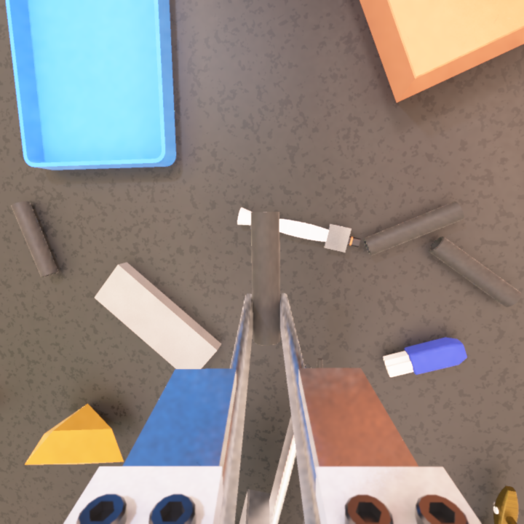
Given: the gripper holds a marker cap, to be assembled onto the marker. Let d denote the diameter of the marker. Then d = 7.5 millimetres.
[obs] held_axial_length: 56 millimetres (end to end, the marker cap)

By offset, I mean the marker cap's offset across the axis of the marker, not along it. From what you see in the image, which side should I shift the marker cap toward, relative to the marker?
The right
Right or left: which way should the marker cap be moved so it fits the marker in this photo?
right
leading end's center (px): x=266, y=340
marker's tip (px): x=319, y=359
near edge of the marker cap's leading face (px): x=265, y=345
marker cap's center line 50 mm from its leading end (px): x=265, y=225
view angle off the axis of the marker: 65°
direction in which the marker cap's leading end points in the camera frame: [0.02, 0.99, 0.16]
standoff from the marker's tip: 8.4 mm
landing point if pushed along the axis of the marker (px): x=267, y=358
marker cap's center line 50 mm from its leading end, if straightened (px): x=265, y=225
